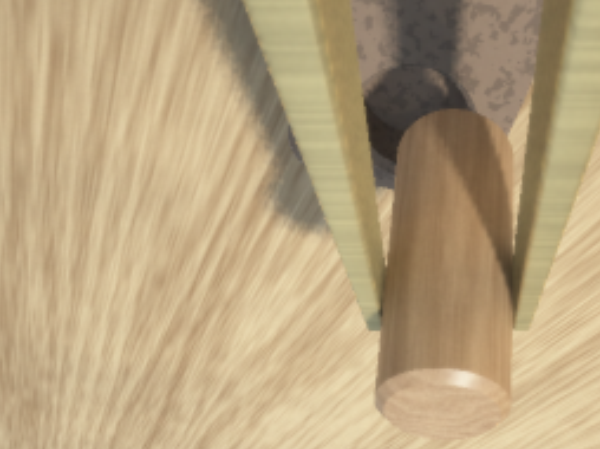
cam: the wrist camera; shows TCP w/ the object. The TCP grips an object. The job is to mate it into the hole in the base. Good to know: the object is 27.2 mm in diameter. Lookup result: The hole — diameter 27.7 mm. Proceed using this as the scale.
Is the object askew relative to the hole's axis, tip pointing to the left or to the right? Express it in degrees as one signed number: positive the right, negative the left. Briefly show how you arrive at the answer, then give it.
Tip at [455, 156]
50 mm back along its center line: [446, 337]
If it were straight, that would be at [456, 340]
The difference has a component of 10.7 px to the left
At about 4.8 px/mm, that's 10.7 / 4.8 = 2.2 mm
Its back end leans asin(2.2 / 50) = 3° that way, so its tip points to the right
=> 3
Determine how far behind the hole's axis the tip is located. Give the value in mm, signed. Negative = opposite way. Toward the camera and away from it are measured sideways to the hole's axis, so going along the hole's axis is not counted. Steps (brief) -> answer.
Tip at [455, 156], hole at [414, 126]
Gap along the axis ≈ 13.3 mm
Pushed straight in, it lands at [455, 114]
Its miss has a component of 13.4 px toward the viewer
Scale that way ≈ 3.67 px/mm
Offset = 13.4 / 3.67 = 3.7 mm
=> -3.7
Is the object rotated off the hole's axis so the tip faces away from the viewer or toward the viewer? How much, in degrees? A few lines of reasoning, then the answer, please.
If it were straight, the object would be seen about 42° from end-on
It's seen about 41° from end-on
Its back end leans 42 - 41 = 1° toward the viewer, so its tip points away from the viewer
=> 1° away
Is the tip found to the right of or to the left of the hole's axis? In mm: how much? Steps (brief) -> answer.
Tip at [455, 156], hole at [414, 126]
Gap along the axis ≈ 13.3 mm
Pushed straight in, it lands at [455, 114]
Its miss has a component of 41.4 px to the right
Scale that way ≈ 4.1 px/mm
Offset = 41.4 / 4.1 = 10.1 mm
=> 10.1 mm right
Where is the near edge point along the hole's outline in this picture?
[412, 72]
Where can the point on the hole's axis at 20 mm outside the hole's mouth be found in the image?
[412, 190]
